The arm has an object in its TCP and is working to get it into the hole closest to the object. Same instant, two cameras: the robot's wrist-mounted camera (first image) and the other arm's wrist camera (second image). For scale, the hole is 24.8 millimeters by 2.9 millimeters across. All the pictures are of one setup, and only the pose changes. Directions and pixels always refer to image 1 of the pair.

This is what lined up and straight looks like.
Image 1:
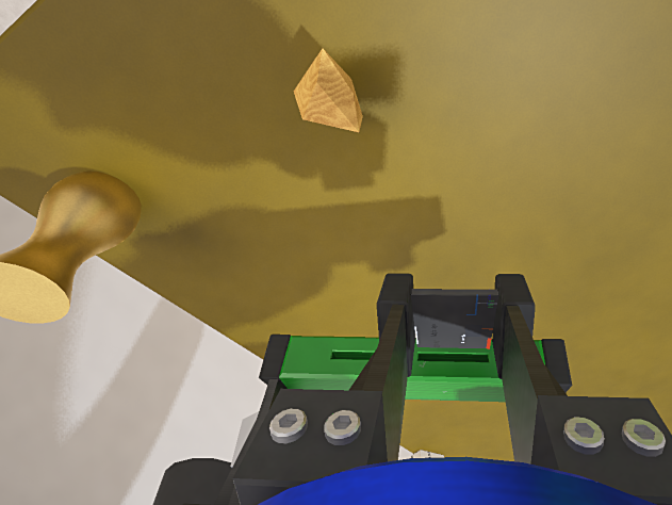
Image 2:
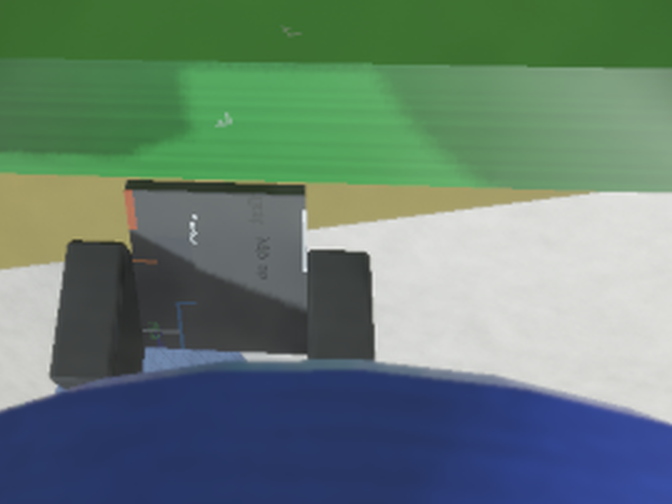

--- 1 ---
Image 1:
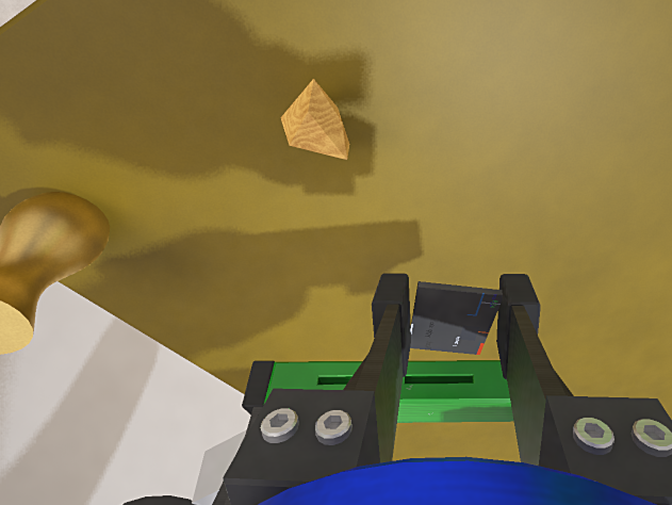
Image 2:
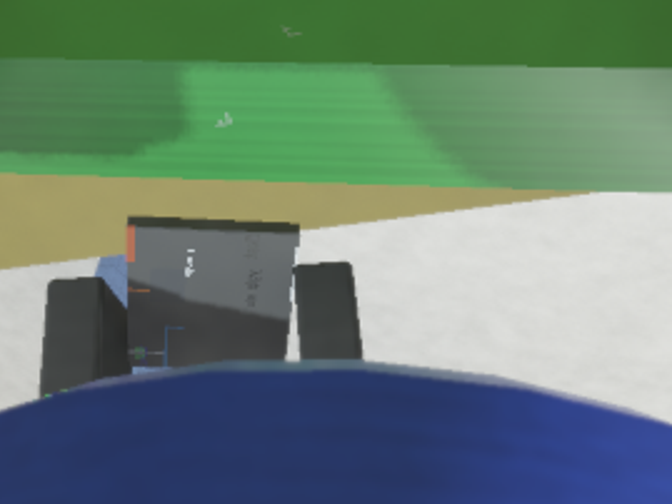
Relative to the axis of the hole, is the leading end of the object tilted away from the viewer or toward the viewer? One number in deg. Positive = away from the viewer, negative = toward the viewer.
-3
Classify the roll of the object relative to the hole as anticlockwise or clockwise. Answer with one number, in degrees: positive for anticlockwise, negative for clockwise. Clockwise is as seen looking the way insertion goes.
-4
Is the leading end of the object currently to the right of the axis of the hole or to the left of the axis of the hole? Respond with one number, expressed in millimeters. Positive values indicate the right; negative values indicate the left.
0.5
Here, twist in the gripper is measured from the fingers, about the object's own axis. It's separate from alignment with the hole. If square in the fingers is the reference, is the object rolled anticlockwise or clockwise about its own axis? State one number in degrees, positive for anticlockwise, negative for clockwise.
0

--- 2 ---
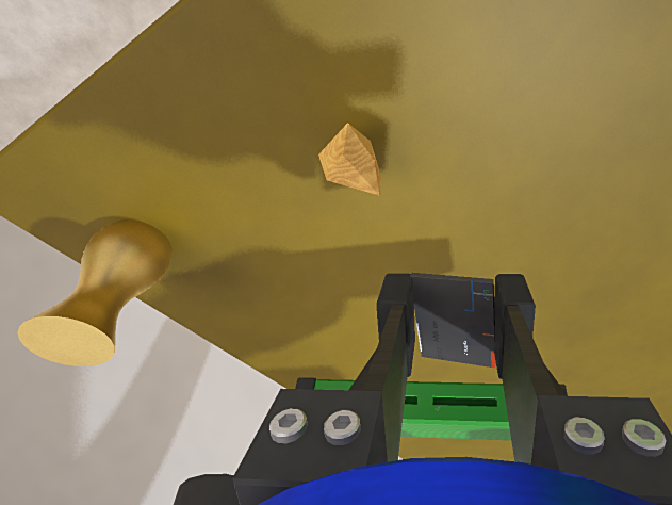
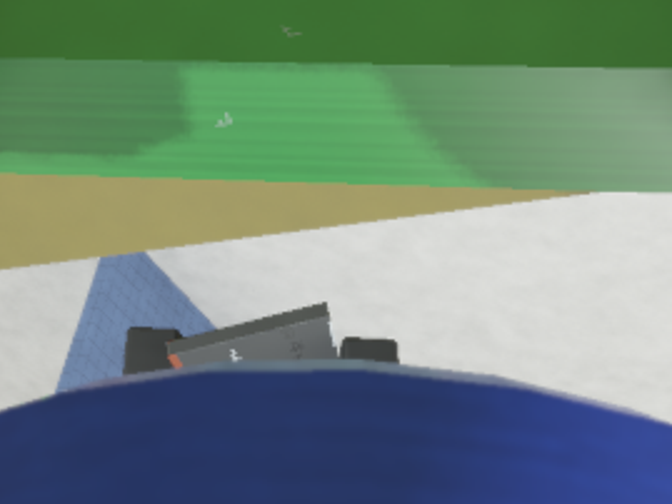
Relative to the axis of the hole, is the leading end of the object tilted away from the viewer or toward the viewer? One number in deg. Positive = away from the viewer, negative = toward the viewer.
-19
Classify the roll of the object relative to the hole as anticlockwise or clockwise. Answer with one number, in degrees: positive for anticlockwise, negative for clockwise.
-13
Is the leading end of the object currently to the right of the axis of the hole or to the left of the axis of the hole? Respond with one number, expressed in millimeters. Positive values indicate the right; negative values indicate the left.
-3.3
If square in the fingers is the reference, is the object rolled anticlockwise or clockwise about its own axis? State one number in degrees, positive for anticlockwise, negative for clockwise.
-14
